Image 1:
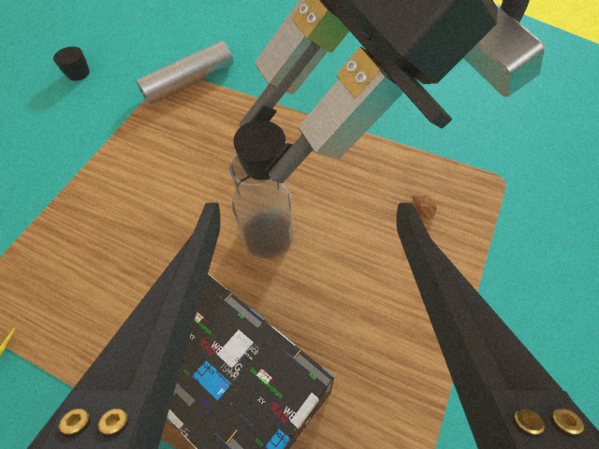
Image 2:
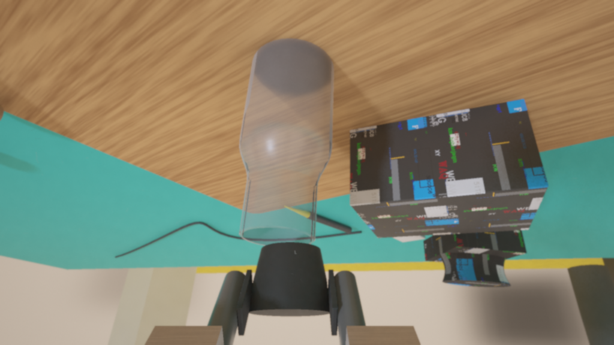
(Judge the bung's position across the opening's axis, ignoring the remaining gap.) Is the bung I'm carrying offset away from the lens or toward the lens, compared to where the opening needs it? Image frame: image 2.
It's offset toward the lens.
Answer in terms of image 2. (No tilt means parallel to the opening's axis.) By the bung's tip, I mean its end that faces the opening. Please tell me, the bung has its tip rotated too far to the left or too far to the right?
Too far to the left.
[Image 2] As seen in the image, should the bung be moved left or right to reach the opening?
Left
